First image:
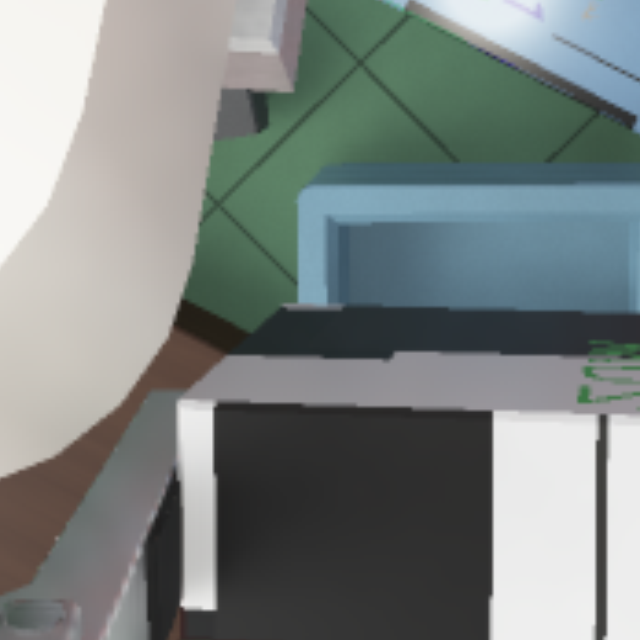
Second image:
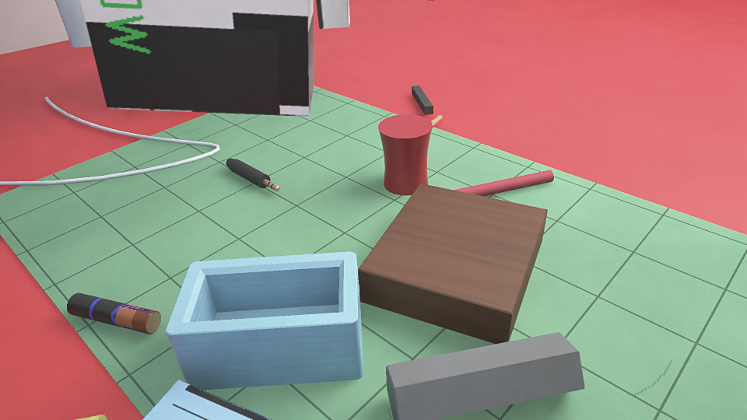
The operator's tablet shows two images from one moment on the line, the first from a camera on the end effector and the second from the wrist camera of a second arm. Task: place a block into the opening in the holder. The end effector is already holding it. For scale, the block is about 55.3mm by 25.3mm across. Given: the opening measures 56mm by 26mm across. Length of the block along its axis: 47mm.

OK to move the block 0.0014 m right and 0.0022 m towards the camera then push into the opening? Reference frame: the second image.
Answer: Not yet. That move goes the wrong way. Swing the block's tail end 6° left, pivoting on its leading end. Move the block 0.0014 m right and 0.0022 m away from the camera. Then slide it straight in.

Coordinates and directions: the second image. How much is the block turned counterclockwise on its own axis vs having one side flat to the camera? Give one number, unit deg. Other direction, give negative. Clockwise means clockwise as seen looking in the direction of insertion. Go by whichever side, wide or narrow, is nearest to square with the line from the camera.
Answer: -14
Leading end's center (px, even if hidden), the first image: [493, 403]
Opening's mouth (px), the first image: [488, 294]
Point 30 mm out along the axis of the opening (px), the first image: [488, 331]
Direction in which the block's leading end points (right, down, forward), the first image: [0.10, -0.08, 0.99]
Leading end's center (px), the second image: [219, 96]
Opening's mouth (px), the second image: [267, 289]
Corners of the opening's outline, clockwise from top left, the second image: [203, 271], [339, 262], [338, 308], [188, 318]
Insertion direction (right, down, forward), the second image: [0.05, 0.82, 0.58]
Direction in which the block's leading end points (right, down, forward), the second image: [-0.06, 0.82, 0.57]
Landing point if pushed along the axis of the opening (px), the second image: [264, 293]
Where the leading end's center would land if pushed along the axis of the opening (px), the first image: [492, 280]
